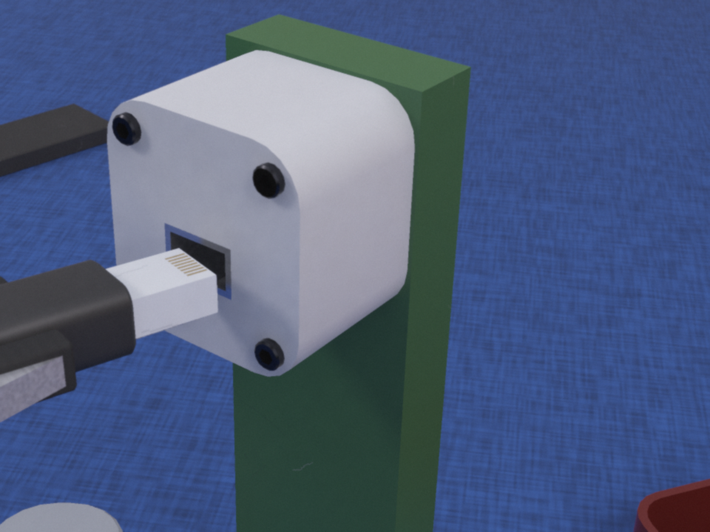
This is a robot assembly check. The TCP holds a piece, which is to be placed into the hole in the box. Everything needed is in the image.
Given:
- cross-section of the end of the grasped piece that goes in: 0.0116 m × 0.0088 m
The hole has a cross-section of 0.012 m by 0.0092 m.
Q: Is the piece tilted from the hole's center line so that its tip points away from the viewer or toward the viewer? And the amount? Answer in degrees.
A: 13.1 degrees toward
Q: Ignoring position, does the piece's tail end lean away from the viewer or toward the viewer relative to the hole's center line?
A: away
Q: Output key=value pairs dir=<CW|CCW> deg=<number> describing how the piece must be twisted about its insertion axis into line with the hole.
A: dir=CW deg=3.2
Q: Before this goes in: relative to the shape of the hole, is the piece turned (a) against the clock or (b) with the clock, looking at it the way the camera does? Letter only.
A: a
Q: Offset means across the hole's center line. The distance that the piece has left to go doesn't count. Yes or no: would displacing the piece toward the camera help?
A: No
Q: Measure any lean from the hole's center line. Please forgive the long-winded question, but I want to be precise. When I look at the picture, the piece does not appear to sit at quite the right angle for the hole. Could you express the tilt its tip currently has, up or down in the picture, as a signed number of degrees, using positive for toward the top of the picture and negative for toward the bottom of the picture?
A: -11.8°
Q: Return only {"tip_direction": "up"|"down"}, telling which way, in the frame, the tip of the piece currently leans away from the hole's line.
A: {"tip_direction": "down"}
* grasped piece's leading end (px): (199, 279)
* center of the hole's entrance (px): (197, 261)
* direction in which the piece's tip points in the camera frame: [0.81, -0.26, 0.53]
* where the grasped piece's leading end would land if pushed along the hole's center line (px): (217, 269)
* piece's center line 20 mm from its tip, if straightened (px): (107, 332)
